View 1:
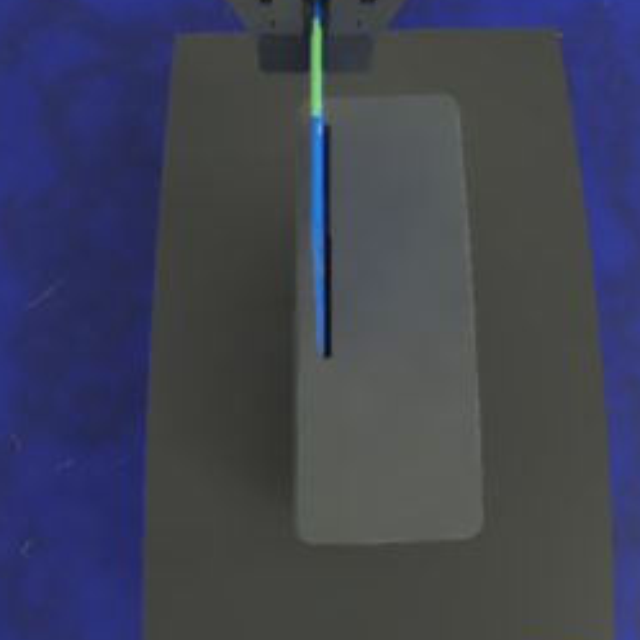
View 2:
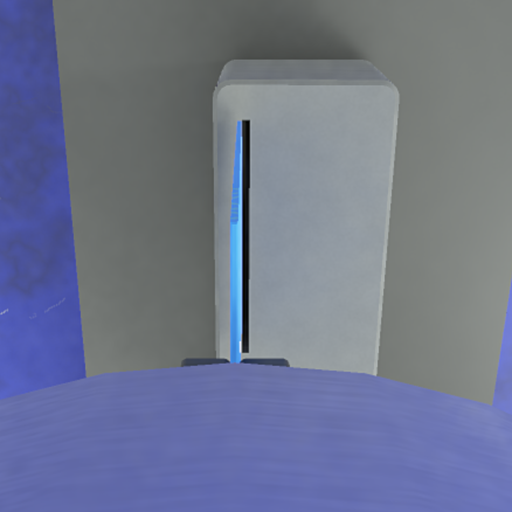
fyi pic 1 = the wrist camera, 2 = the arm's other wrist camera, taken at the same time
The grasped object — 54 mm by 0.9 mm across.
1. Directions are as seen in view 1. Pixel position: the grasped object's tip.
[320, 231]

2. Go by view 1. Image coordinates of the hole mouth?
[327, 237]

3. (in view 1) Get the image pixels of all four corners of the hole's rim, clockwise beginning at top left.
[322, 127], [329, 127], [331, 355], [323, 356]

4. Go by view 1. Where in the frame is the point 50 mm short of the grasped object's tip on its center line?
[318, 134]

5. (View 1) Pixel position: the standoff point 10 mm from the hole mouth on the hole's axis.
[326, 224]

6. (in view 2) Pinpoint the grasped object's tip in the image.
[239, 245]

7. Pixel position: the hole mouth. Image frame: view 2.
[245, 243]

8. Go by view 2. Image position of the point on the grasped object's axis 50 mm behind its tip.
[237, 328]

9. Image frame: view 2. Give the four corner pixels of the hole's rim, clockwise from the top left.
[242, 122], [250, 122], [248, 350], [241, 350]

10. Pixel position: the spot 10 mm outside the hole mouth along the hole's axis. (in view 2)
[244, 258]

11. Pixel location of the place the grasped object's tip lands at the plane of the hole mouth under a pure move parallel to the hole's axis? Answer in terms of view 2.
[239, 241]

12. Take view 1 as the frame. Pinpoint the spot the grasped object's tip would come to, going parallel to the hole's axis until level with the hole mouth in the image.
[320, 235]

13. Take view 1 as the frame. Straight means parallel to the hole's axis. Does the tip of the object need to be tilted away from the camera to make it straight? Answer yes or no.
yes

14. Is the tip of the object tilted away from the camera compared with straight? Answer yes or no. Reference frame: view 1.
no

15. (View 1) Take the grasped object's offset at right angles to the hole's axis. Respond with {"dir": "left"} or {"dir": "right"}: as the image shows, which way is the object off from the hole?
{"dir": "left"}

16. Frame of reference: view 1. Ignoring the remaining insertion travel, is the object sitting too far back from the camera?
Yes.

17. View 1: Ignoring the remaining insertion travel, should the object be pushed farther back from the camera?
No.

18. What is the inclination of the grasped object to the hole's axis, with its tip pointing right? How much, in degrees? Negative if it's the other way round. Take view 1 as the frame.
-1.4

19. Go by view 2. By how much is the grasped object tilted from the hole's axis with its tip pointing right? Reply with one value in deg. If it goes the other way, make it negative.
-1.0
